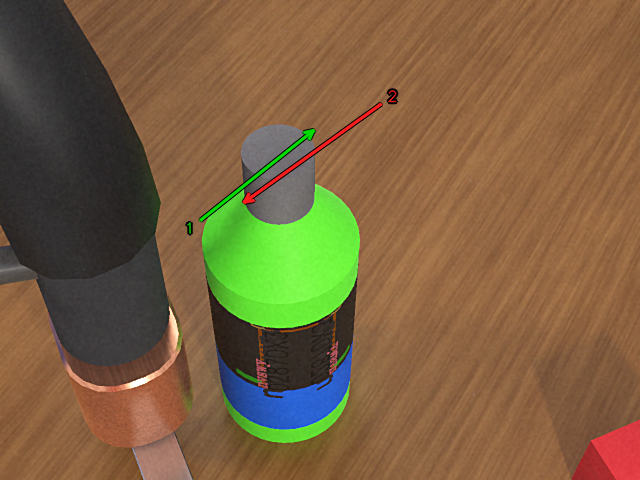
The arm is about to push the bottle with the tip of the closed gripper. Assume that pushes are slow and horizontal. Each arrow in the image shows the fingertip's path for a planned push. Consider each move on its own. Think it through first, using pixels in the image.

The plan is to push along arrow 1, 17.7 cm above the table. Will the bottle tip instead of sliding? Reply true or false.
Center of mass: (283, 306)
Path: (200, 219) to (313, 130)
The push is 17.7 cm up, and the edge of the base is 3.3 cm past the center of mass.
Tipping takes table friction over about 0.2, and most tables have more.
Answer: true

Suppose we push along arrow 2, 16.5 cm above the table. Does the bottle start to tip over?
Center of mass: (283, 306)
Path: (380, 104) to (244, 201)
The push is 16.5 cm up, and the edge of the base is 3.3 cm past the center of mass.
Tipping takes table friction over about 0.2, and most tables have more.
Answer: Yes
